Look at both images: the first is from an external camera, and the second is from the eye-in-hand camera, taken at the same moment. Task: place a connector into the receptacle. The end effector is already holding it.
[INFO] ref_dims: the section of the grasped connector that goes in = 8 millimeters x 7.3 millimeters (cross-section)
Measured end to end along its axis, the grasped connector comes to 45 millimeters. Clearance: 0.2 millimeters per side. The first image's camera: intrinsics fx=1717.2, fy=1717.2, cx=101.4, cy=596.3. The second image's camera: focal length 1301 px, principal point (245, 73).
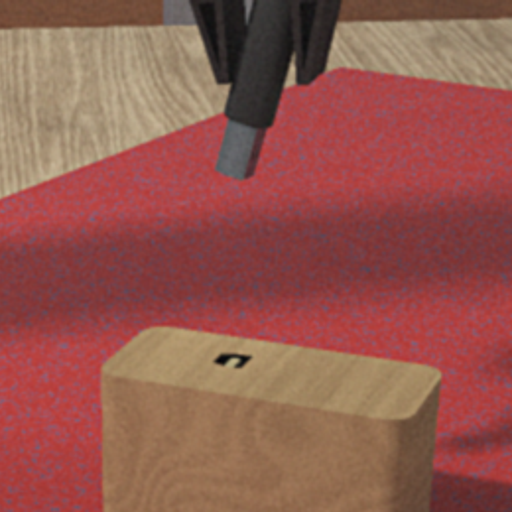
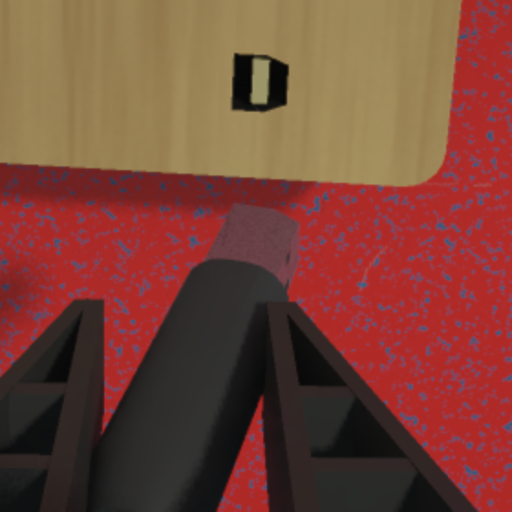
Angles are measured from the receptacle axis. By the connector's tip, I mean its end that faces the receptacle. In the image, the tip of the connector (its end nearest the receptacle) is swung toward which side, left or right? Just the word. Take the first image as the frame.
left
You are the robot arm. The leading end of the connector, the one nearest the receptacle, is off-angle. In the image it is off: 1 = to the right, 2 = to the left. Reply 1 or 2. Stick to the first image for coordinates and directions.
2
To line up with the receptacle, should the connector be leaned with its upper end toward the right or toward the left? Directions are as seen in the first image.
Its upper end should be leaned toward the left.
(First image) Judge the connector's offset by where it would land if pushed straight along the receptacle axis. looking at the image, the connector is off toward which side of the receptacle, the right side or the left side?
the left side
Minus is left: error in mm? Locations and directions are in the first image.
-1 mm
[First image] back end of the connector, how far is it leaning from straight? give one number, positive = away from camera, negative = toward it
+2°
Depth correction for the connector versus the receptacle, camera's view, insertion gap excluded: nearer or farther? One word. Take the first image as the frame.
nearer
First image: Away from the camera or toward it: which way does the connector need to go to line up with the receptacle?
toward
